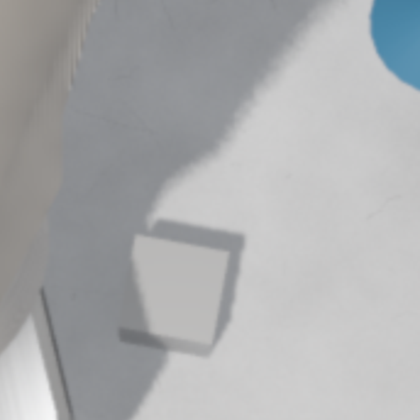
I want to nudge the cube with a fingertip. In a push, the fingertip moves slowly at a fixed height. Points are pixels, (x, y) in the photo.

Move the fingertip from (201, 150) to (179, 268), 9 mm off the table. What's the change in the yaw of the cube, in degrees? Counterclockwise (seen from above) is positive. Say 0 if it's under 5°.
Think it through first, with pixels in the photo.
In the photo, it goes mostly down.
The center of mass is at (173, 298).
The push's line passes through the center of mass.
Pushing down, through the center of mass, slides it with almost no turn.
Answer: 0
